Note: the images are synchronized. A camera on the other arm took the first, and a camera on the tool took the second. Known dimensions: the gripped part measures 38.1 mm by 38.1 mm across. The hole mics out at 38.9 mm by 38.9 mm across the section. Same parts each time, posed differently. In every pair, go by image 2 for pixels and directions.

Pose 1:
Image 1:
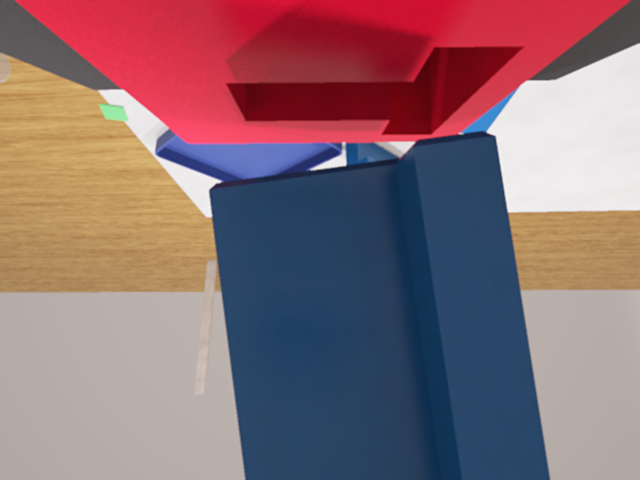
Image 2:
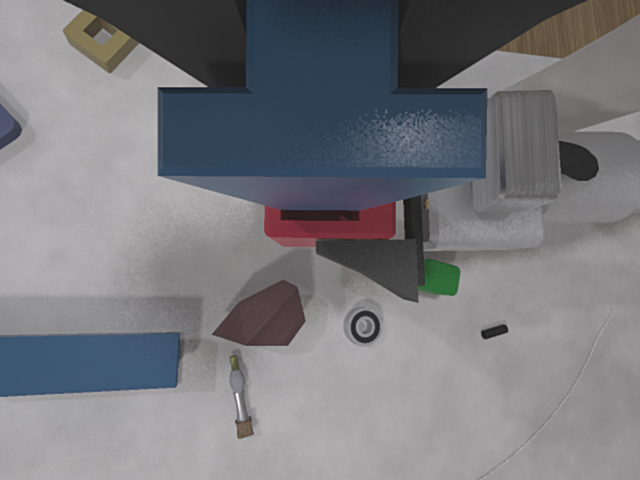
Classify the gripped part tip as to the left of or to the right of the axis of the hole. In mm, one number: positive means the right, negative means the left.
0.2

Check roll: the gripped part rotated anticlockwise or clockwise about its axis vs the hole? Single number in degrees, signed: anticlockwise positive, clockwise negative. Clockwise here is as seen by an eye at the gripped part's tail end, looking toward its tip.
0.0

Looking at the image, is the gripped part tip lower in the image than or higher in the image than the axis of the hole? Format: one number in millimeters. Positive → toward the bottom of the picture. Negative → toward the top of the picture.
-3.3

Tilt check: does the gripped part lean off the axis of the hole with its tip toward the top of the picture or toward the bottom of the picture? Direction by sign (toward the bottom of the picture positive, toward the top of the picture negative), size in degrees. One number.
-7.3

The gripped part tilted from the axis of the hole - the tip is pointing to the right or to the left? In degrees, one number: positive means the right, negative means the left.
0.0

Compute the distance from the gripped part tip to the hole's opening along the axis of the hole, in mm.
12.3

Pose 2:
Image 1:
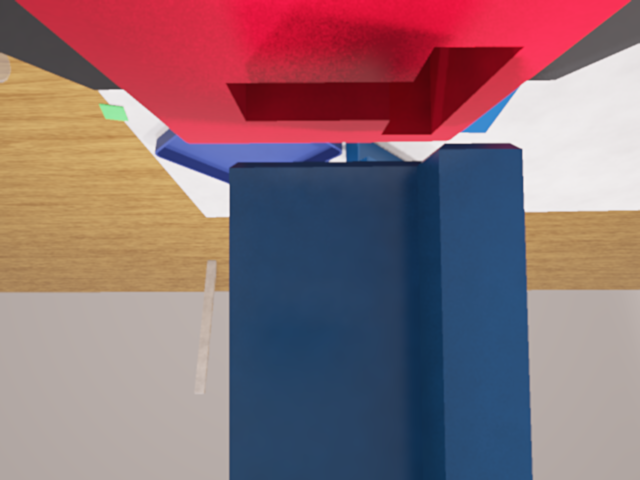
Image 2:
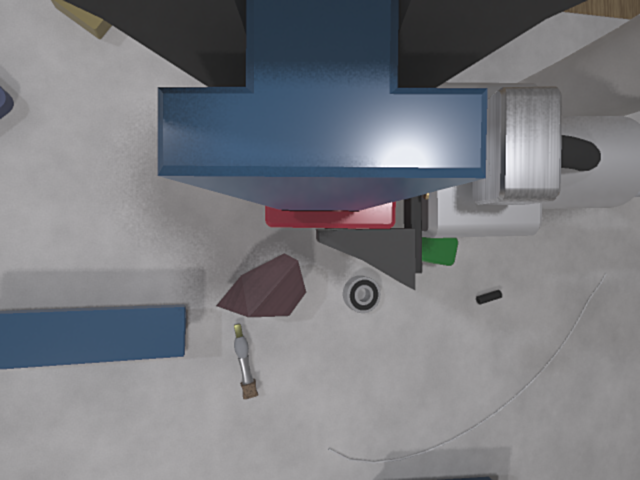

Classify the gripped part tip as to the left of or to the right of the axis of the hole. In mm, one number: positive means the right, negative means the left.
0.0

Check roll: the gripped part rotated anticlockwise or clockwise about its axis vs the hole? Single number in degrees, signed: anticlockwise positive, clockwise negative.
0.0

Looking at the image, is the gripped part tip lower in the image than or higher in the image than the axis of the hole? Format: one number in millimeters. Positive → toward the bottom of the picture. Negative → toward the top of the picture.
0.0

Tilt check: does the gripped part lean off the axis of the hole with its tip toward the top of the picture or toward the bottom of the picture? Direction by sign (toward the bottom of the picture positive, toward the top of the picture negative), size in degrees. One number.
0.0

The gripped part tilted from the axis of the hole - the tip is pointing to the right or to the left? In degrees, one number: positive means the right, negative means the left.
0.0

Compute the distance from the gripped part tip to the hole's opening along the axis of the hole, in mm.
11.5
